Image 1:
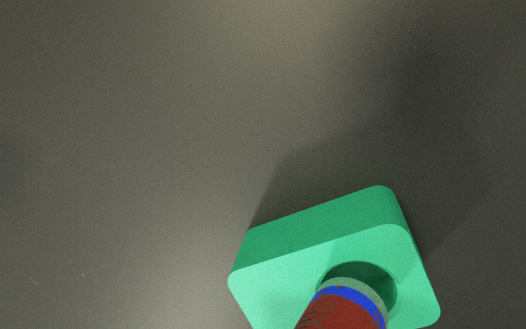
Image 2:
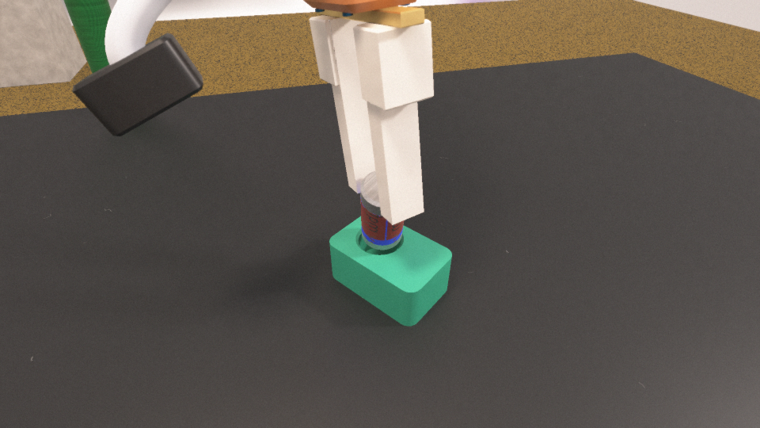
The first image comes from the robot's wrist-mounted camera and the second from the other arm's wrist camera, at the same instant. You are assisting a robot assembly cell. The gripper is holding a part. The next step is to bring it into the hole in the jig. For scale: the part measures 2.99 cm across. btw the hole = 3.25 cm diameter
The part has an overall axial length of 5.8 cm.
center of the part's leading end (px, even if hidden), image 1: (351, 307)
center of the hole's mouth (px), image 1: (358, 296)
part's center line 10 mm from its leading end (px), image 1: (344, 322)
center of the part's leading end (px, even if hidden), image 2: (381, 233)
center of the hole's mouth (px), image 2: (379, 238)
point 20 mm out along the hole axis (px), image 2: (379, 217)
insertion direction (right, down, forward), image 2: [-0.01, 0.80, 0.60]
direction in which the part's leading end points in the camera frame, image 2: [-0.03, 0.57, 0.82]
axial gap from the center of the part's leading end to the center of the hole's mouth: 7.3 mm
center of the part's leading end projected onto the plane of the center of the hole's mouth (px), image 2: (381, 240)
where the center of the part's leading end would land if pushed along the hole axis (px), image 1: (350, 295)
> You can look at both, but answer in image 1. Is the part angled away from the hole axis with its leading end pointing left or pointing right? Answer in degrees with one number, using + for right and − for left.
16
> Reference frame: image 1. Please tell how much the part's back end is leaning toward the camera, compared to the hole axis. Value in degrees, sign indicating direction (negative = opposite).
9
